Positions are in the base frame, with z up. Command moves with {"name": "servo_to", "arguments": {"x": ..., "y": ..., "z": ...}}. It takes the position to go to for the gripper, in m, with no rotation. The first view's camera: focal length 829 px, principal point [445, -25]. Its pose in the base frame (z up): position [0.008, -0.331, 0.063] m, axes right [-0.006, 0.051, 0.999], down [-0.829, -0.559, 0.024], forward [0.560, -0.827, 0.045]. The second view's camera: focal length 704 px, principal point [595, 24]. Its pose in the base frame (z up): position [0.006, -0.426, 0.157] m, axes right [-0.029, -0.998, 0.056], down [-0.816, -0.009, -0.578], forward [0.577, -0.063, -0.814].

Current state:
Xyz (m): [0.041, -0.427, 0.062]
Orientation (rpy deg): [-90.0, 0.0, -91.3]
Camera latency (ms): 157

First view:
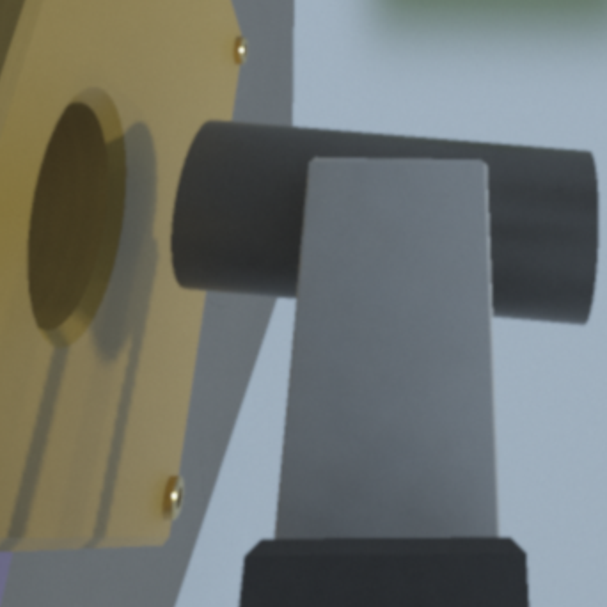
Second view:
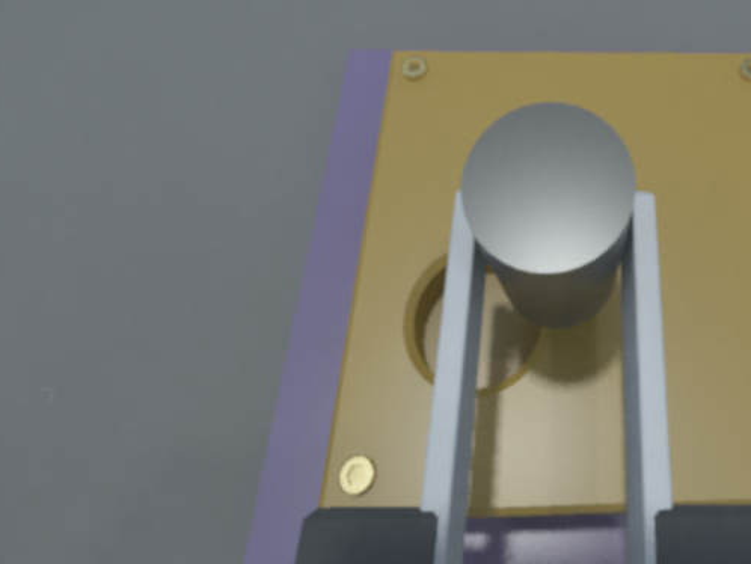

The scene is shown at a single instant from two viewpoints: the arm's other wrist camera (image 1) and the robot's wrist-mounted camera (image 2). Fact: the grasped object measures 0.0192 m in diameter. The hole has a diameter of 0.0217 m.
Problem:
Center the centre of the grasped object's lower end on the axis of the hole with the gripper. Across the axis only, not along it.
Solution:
{"name": "servo_to", "arguments": {"x": 0.035, "y": -0.413, "z": 0.062}}
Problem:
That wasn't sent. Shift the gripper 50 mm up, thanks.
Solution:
{"name": "servo_to", "arguments": {"x": 0.041, "y": -0.427, "z": 0.112}}
